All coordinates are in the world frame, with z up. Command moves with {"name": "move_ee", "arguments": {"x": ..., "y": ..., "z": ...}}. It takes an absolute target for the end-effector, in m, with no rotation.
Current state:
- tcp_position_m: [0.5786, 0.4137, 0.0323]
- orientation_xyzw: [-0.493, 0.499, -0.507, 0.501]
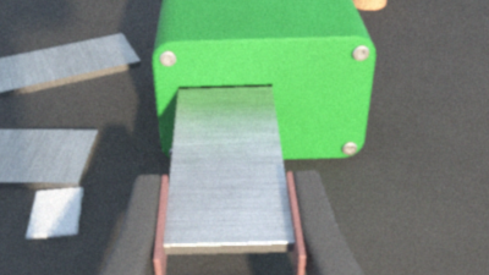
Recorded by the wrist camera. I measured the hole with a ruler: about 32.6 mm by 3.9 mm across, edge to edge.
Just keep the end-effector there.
{"name": "move_ee", "arguments": {"x": 0.5786, "y": 0.4137, "z": 0.0323}}
